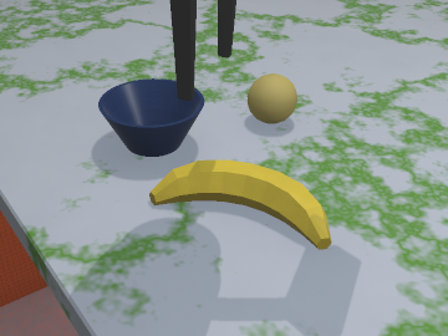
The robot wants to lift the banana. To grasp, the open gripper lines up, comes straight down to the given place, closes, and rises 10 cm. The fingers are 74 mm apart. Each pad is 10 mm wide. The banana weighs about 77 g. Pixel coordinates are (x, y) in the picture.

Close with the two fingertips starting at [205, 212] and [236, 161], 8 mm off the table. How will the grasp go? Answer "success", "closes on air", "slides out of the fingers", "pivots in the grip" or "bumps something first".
success
